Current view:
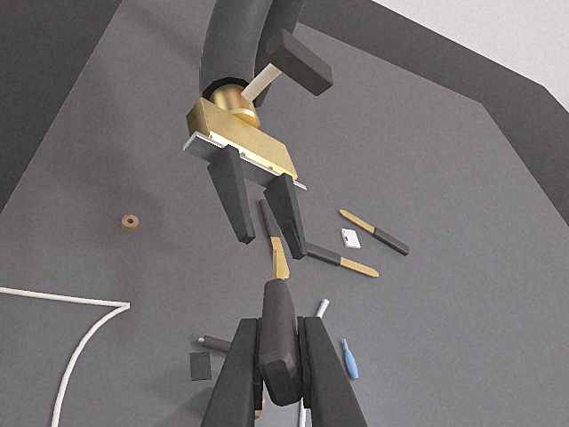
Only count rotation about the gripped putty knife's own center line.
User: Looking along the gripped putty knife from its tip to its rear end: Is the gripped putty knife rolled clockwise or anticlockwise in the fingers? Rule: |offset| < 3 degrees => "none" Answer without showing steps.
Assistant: Clockwise

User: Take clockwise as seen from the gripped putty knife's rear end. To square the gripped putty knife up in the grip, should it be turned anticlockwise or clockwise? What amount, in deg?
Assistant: 17 degrees clockwise
